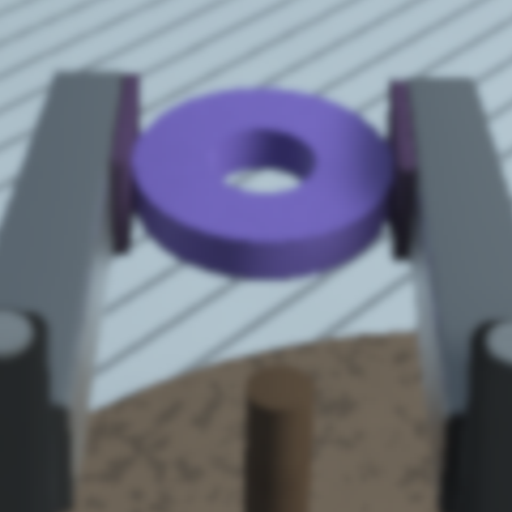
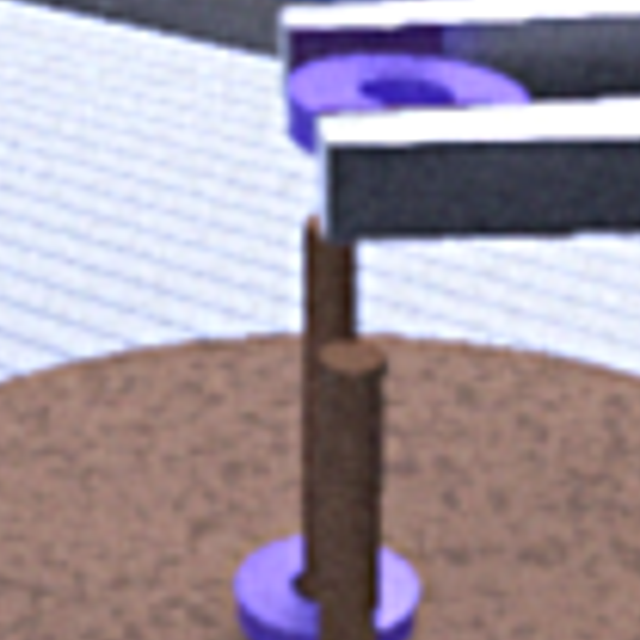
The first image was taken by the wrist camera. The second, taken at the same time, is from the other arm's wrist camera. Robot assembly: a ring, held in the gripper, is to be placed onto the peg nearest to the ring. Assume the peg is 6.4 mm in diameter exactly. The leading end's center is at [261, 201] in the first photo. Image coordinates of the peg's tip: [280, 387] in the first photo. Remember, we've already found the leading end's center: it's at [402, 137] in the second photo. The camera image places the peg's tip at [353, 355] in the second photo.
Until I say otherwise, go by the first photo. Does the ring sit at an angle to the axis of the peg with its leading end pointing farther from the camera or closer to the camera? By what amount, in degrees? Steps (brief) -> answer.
Leading end at [261, 201]
10 mm back along its center line: [265, 103]
If it were straight, that would be at [264, 99]
The difference has a component of 3.8 px closer to the camera
At about 6.29 px/mm, that's 3.8 / 6.29 = 0.6 mm
Its top leans asin(0.6 / 10) = 3° that way, so its leading end points farther from the camera
Final answer: farther, 3°
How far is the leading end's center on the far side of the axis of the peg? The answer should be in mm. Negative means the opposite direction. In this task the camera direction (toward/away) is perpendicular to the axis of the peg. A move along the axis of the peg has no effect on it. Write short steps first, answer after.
The first photo: leading end at [261, 201], peg at [280, 387]
The second photo: leading end at [402, 137], peg at [353, 355]
Let g be the gap along the axis, d the offset away from the first photo's camera, and s the offset to the right in the first photo
s ≈ -2.1 mm
In the first photo it looks 15.4 mm out along the axis: 0.77 g + 0.64 d + 0.01 s = 15.4
In the second photo it looks 4.1 mm across the axis (right is positive): -0.99 d - 0.14 s = 4.1
Solving: g = 23.2 mm, d = -3.8 mm
Final answer: -3.8
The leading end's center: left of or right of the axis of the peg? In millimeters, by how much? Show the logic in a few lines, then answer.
Leading end at [261, 201], peg at [280, 387]
Gap along the axis ≈ 23.2 mm
Pushed straight on, it lands at [256, 414]
Its miss has a component of 22.5 px left
Scale that way ≈ 10.91 px/mm
Offset = 22.5 / 10.91 = 2.1 mm
Final answer: left, 2.1 mm
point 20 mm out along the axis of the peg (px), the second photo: [356, 163]
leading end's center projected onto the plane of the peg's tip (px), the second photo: [396, 364]
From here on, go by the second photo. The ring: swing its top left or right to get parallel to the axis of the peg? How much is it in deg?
left, 3°
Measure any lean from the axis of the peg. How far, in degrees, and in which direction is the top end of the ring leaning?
3° to the right
